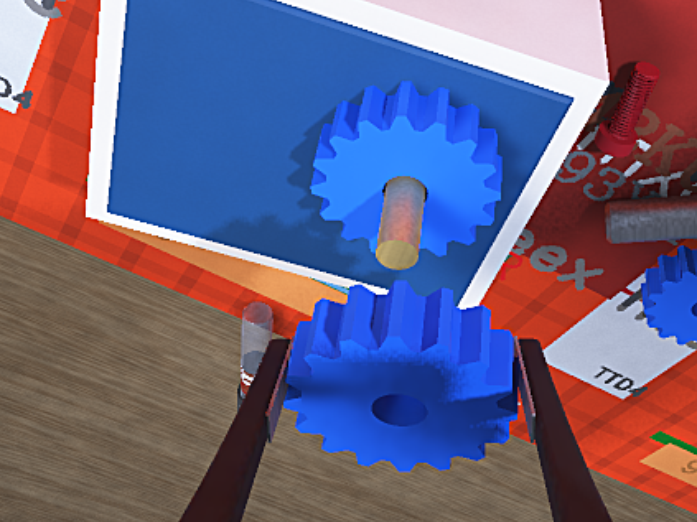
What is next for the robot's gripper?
Shift the held workpiece 4.4 mm left and 1.7 mm towards the camera. Then push it straight on.
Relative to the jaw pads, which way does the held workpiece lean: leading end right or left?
Right
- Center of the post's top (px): [396, 255]
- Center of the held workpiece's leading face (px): [405, 355]
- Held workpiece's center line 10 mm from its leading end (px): [400, 397]
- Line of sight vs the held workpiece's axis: 53°
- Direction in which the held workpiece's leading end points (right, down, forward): [0.08, -0.71, 0.70]
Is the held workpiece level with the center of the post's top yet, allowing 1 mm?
No
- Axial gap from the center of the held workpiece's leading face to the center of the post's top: 25.3 mm
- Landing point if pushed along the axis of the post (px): [416, 262]
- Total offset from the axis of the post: 4.7 mm
